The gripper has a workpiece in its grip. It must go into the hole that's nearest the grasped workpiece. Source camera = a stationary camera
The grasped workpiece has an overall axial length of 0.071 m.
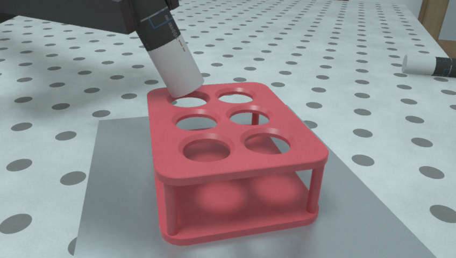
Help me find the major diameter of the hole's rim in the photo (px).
37 px
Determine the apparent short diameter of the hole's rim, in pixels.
14 px
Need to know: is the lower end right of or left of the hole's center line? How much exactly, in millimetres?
0.0 mm
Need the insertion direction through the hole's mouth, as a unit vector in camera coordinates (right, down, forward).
[-0.02, 0.89, 0.46]
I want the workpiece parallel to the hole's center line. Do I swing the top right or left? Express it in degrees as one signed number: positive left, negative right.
-25
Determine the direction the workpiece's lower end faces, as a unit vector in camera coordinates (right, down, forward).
[0.41, 0.81, 0.42]
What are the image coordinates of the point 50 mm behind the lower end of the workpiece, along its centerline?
[144, 5]
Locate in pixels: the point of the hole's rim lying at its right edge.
[207, 97]
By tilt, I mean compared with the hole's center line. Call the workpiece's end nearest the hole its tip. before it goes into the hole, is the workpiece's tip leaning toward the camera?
yes
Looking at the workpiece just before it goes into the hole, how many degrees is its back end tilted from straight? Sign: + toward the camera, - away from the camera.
-3°
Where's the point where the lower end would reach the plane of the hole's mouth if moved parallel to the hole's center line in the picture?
[188, 98]
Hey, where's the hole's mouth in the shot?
[188, 98]
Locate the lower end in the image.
[188, 88]
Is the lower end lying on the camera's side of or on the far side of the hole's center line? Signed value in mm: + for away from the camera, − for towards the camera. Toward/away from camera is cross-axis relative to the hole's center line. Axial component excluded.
-0.1
